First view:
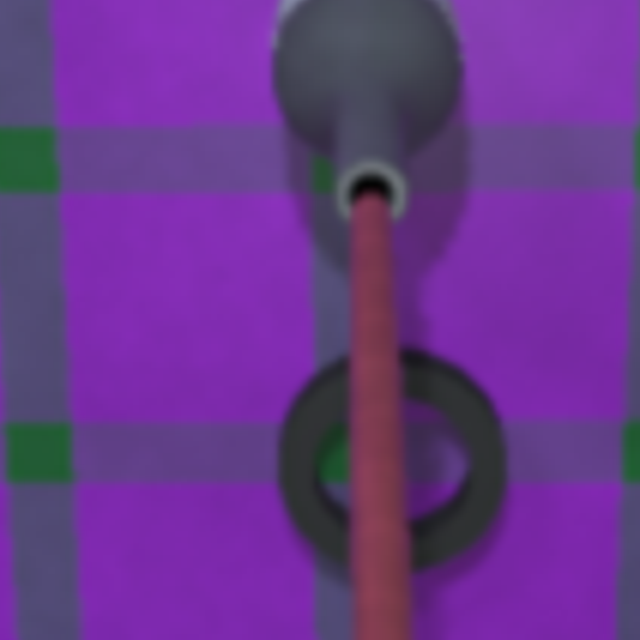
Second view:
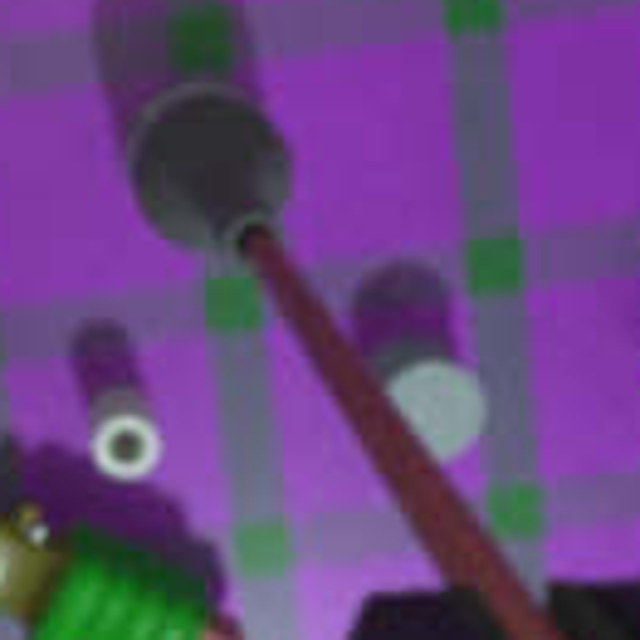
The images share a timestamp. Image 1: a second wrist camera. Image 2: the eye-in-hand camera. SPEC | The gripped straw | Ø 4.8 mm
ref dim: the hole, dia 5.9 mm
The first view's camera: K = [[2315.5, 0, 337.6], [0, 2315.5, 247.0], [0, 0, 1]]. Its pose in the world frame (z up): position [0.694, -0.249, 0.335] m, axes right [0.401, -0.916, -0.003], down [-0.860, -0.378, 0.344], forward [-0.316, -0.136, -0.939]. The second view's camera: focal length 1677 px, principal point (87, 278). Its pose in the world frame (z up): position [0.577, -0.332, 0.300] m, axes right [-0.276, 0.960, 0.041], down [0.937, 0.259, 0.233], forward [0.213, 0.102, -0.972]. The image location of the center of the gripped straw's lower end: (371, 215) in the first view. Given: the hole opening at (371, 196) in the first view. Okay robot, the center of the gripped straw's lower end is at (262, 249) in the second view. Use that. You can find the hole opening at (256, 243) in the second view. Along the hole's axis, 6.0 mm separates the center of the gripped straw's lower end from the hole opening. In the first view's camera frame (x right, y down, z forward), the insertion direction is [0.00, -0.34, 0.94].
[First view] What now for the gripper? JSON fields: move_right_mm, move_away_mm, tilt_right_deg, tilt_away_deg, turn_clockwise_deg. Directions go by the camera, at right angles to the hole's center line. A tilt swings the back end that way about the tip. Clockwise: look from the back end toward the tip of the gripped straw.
{"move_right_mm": 0.1, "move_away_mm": -0.4, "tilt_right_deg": 0, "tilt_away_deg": 0, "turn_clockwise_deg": 0}
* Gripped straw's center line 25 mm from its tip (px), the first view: (373, 294)
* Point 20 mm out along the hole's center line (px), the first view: (373, 255)
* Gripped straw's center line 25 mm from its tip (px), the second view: (292, 295)
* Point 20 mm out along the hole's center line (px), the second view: (278, 277)
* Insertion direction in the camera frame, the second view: [-0.04, -0.23, 0.97]
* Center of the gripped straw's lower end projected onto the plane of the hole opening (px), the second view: (256, 240)
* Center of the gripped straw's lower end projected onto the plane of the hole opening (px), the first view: (370, 199)
